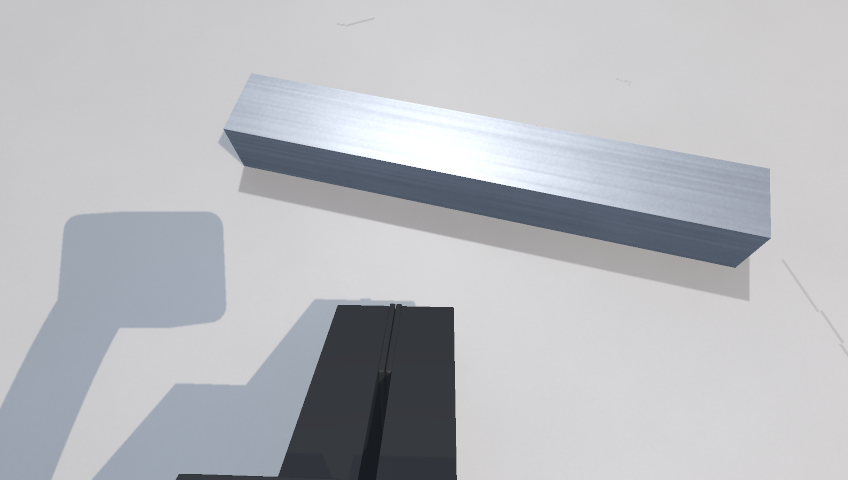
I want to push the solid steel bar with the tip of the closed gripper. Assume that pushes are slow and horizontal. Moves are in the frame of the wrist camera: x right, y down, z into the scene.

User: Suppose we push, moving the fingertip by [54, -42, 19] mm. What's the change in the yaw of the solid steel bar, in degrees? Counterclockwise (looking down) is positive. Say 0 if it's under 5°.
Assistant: 17

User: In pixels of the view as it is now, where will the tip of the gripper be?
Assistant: [609, 168]

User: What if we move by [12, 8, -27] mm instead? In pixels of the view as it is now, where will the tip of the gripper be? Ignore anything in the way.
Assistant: [459, 420]
